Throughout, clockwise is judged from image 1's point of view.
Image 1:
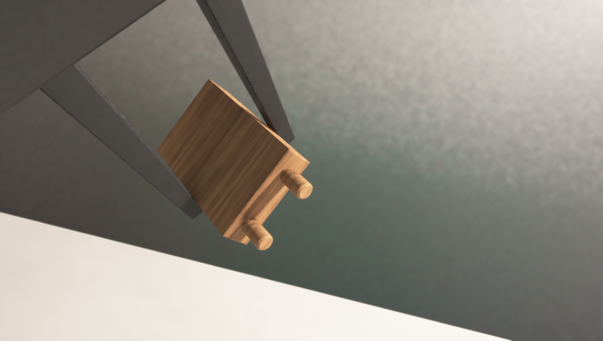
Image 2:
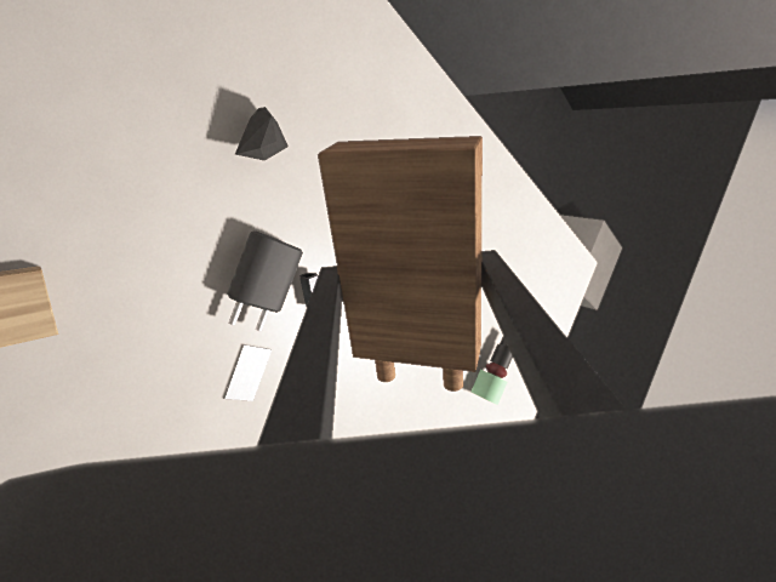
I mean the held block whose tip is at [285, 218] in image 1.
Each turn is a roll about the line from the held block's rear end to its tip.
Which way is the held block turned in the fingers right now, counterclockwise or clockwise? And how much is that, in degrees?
19.7° counterclockwise
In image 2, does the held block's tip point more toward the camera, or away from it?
Away
